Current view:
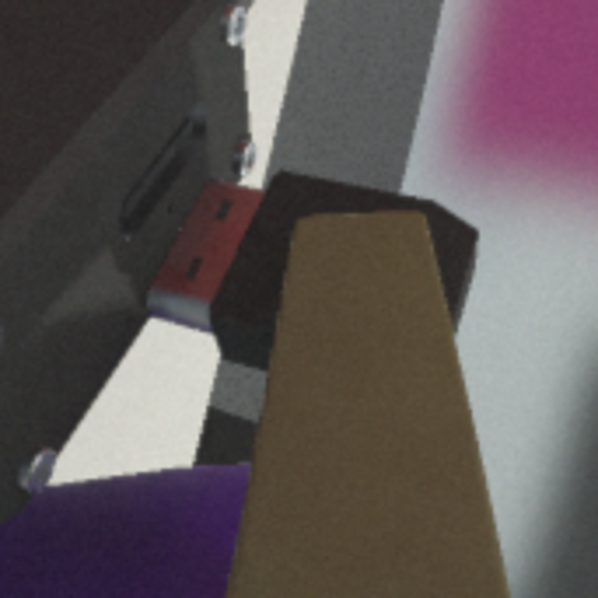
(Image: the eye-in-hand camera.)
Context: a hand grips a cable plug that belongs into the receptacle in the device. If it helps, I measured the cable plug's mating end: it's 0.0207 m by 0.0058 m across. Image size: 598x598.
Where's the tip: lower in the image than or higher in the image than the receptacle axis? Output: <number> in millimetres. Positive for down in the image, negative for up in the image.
8

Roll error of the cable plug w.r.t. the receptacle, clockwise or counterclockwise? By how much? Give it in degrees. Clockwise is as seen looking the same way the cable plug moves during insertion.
counterclockwise, 7°

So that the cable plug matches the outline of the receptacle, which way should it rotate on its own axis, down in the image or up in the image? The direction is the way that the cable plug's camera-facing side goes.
up

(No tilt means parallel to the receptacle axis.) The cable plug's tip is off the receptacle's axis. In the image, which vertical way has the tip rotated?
Down

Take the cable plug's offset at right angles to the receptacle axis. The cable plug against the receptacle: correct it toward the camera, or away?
toward the camera

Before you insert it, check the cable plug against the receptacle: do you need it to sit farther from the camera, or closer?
Closer

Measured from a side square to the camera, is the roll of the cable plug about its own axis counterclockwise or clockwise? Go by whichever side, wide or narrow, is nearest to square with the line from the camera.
clockwise
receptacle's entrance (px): (166, 168)
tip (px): (182, 246)
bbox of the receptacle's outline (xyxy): [119, 103, 206, 237]

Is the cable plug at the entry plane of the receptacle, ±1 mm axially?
yes
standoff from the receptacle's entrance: 0 mm
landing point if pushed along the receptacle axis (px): (179, 245)
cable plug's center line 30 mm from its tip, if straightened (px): (419, 311)
